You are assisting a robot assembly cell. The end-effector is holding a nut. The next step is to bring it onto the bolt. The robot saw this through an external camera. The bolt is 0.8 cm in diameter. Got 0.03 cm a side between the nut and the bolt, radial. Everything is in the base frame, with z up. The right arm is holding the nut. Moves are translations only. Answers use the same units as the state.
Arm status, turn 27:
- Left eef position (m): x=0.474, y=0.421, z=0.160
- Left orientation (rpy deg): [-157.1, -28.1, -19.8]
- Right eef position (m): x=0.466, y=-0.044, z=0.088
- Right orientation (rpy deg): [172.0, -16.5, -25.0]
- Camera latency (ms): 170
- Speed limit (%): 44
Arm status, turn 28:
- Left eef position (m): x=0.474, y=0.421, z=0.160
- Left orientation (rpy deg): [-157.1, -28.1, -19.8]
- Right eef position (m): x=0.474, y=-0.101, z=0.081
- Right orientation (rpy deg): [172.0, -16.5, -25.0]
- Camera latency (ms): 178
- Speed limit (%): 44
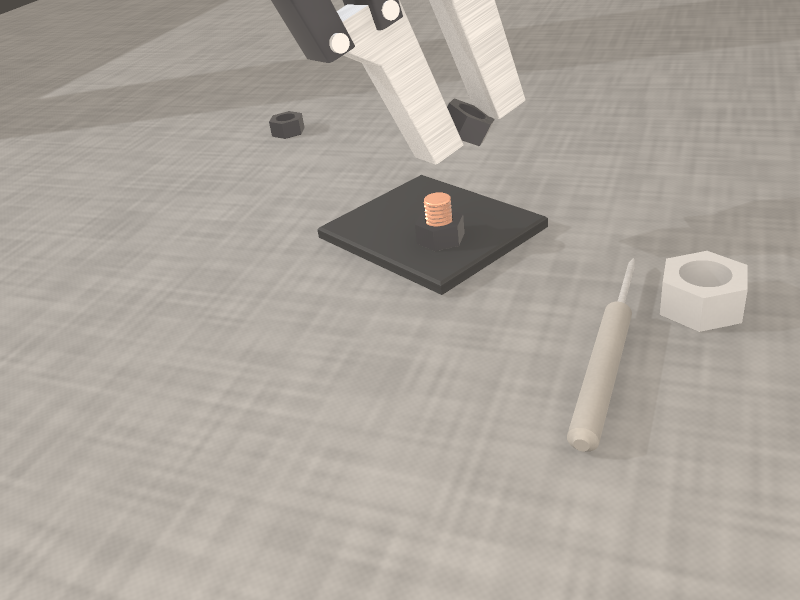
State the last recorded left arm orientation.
[-157.1, -28.1, -19.8]
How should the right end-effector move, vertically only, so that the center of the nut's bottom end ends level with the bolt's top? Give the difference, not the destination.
x=0.000, y=0.000, z=-0.017
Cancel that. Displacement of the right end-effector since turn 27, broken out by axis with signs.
x=0.008, y=-0.057, z=-0.007
